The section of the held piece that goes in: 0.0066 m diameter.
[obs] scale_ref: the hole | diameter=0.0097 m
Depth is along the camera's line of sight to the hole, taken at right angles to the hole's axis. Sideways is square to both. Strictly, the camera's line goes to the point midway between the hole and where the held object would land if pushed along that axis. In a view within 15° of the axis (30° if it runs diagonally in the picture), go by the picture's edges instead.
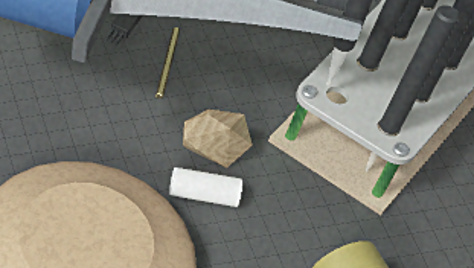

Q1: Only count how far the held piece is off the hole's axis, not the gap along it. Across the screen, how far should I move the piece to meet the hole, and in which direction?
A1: 5 mm to the right
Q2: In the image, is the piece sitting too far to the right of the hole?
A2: No
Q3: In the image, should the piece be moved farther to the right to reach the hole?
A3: Yes
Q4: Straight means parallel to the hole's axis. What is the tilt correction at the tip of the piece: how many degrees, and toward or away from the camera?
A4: 9° toward the camera
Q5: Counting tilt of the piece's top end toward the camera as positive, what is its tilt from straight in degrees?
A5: 9°
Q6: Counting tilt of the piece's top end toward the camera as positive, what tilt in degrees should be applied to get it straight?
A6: -9°
